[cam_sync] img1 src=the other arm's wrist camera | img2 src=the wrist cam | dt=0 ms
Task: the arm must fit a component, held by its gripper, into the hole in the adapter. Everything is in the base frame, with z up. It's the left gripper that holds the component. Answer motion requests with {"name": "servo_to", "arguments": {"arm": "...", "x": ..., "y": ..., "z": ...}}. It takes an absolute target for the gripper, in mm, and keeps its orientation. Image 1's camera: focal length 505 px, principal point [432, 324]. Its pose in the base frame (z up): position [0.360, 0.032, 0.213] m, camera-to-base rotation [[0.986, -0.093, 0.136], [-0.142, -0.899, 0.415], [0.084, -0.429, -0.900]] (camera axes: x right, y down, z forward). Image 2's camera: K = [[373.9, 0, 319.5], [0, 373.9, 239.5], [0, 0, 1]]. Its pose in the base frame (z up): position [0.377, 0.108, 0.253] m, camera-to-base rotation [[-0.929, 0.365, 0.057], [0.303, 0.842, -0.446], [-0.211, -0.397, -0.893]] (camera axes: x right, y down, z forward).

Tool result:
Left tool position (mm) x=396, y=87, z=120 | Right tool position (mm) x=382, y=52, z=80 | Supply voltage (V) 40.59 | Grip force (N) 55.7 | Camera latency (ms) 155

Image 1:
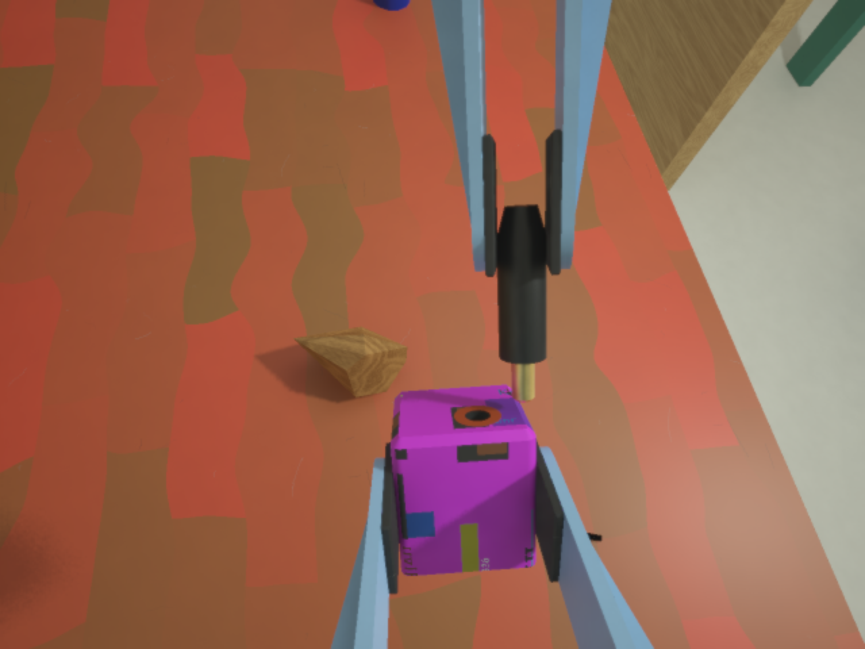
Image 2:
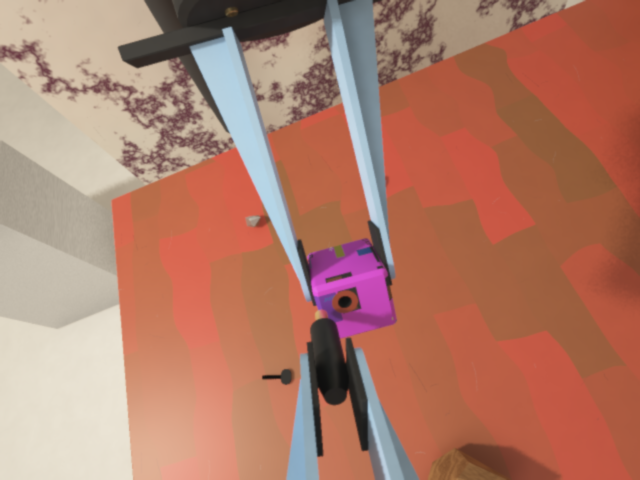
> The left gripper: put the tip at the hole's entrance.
{"name": "servo_to", "arguments": {"arm": "left", "x": 385, "y": 85, "z": 117}}
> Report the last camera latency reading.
155 ms
